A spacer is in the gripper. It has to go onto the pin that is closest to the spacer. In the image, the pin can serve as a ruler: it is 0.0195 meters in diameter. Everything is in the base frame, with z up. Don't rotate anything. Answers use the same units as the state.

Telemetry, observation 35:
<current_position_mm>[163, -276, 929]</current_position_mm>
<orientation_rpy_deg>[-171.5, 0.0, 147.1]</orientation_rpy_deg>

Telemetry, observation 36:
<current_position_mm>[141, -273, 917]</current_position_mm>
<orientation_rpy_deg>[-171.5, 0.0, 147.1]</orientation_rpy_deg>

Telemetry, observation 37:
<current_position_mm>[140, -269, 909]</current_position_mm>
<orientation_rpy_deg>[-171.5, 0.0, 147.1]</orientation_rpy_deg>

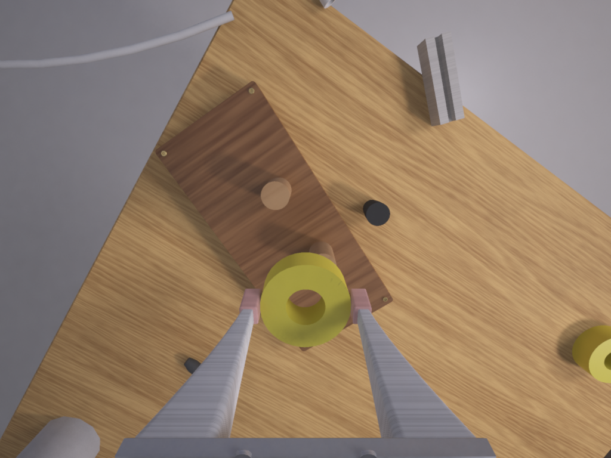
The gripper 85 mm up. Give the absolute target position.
[140, -269, 994]
